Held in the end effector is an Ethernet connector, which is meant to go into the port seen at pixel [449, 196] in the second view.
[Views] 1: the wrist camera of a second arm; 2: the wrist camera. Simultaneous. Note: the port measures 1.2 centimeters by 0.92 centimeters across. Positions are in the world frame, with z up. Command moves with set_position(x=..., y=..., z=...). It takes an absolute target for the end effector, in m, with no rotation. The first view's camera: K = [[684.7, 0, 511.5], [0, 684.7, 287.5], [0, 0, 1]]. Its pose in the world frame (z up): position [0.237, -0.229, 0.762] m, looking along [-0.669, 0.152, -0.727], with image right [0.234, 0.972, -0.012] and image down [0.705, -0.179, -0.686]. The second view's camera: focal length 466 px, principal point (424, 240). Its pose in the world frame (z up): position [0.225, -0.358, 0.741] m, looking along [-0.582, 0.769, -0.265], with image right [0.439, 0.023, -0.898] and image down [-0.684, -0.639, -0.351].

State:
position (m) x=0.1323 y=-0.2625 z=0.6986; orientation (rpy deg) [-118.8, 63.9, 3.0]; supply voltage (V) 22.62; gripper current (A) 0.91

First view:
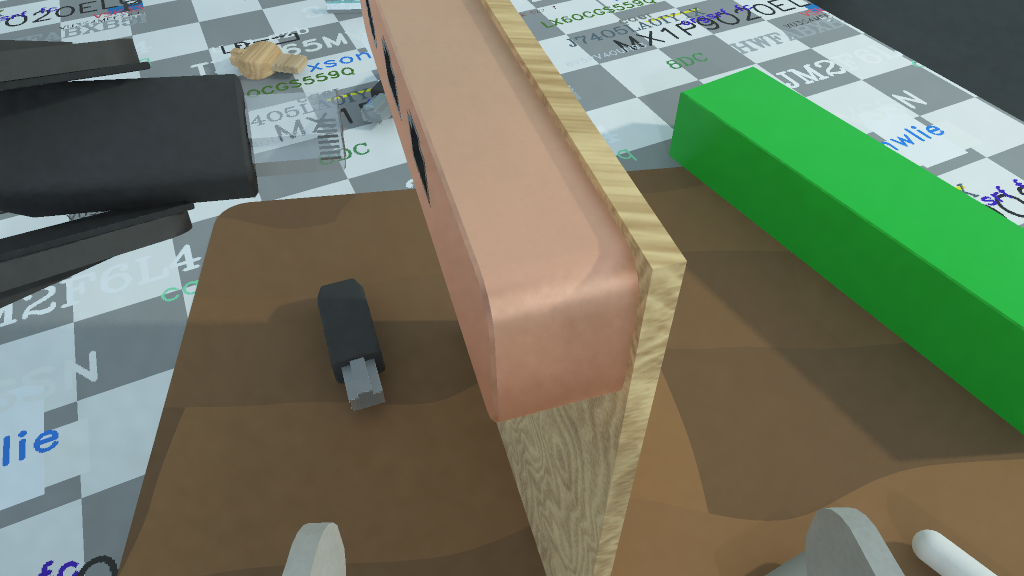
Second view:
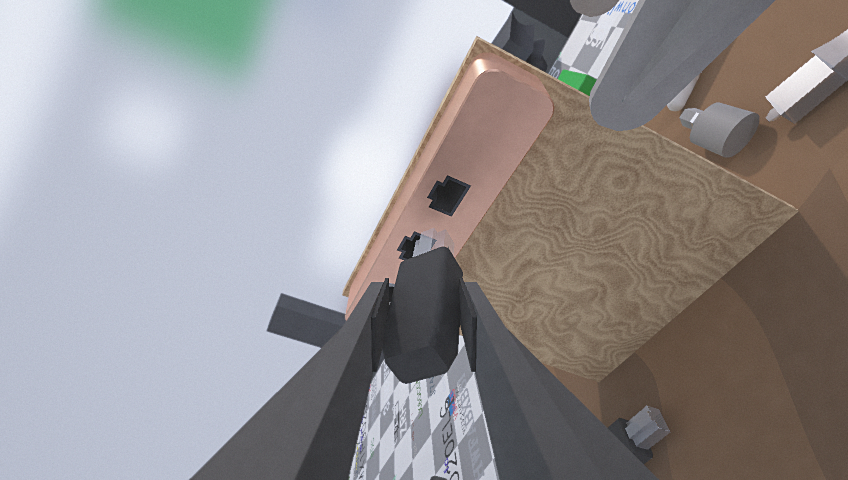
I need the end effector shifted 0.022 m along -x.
set_position(x=0.1103, y=-0.2625, z=0.6986)

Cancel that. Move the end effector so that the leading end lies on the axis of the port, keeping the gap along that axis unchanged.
set_position(x=0.1448, y=-0.2618, z=0.6992)
